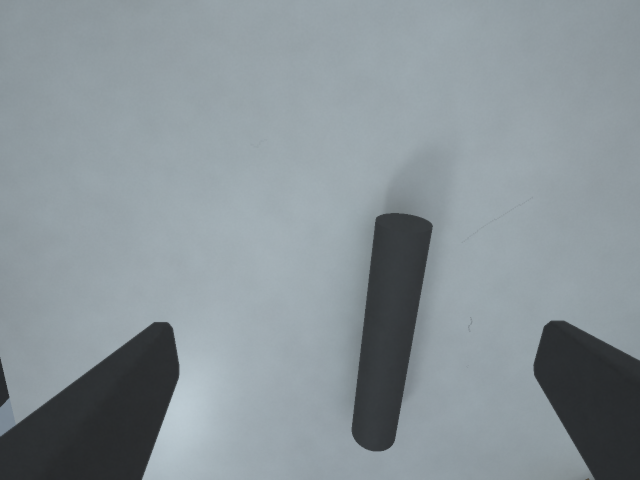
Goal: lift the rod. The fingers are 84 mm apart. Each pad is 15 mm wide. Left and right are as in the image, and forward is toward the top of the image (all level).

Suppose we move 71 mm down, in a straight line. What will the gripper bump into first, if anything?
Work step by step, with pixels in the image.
Path of the gripper's tip: (358, 347) to (340, 234)
Height above the table: 97 mm to 27 mm
Nothing is in the way.
Answer: Nothing

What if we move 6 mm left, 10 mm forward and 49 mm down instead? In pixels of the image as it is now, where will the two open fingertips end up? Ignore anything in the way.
(204, 231) and (450, 231)

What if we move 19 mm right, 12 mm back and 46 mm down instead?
(278, 292) and (514, 292)
